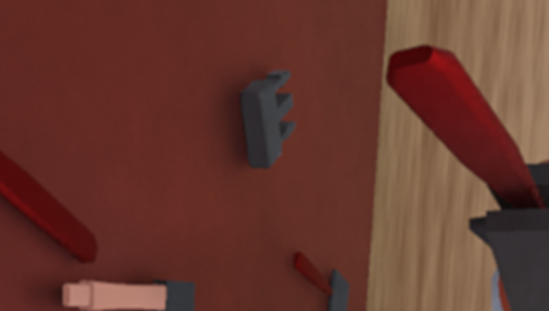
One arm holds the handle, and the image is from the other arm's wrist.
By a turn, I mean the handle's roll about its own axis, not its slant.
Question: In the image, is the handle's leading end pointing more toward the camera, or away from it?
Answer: Toward
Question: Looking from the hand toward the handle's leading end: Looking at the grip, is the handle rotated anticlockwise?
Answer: No
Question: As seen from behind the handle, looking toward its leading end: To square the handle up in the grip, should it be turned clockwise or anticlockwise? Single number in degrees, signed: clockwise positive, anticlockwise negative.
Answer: -7
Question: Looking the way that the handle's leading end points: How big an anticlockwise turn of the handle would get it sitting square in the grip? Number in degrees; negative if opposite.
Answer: 7
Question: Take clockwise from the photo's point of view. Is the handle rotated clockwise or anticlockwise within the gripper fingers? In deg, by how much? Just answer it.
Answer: Anticlockwise, 7 deg
